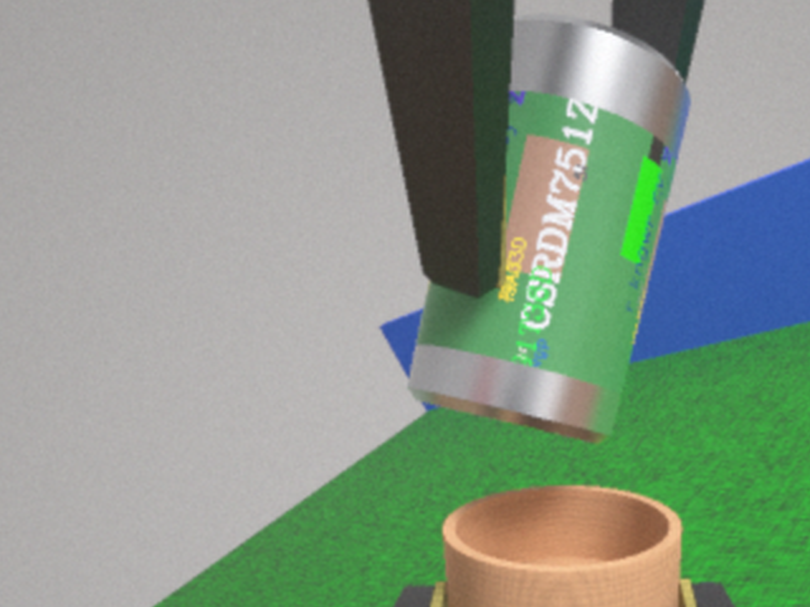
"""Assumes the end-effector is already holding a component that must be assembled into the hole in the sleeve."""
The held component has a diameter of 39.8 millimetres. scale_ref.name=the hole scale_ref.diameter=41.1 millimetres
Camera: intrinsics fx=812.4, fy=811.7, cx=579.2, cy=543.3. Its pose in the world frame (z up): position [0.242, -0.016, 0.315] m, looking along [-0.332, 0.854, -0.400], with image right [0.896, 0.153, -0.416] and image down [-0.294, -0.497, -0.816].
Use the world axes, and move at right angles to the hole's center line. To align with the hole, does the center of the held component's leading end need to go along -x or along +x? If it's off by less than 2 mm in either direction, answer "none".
+x
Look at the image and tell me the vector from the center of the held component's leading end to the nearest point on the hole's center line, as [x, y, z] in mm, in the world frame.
[10.9, -6.1, -3.9]
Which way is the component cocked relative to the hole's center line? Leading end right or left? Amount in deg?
14.3° left
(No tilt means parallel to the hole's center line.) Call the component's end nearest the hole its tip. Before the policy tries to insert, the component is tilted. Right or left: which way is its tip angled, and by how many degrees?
Left, 14.3 degrees
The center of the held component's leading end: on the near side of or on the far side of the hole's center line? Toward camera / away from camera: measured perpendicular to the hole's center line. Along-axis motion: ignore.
far side
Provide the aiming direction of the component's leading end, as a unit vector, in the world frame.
[-0.53, -0.41, -0.74]
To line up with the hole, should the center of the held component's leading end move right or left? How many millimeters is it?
10 mm right
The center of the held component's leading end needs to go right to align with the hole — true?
yes
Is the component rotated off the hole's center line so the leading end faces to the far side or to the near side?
near side
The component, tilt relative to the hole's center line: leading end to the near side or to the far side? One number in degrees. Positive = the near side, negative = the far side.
14.6
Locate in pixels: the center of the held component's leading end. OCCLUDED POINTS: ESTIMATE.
[508, 422]
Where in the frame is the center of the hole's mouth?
[562, 522]
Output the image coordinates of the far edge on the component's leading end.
[505, 422]
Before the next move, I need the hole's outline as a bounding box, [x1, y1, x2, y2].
[454, 489, 669, 565]
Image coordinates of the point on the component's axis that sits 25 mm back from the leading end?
[537, 292]
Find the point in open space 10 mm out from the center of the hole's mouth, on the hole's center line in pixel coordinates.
[562, 472]
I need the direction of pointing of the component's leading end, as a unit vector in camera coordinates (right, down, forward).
[-0.23, 0.97, 0.12]
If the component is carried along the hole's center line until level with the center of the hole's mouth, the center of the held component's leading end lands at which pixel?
[511, 508]
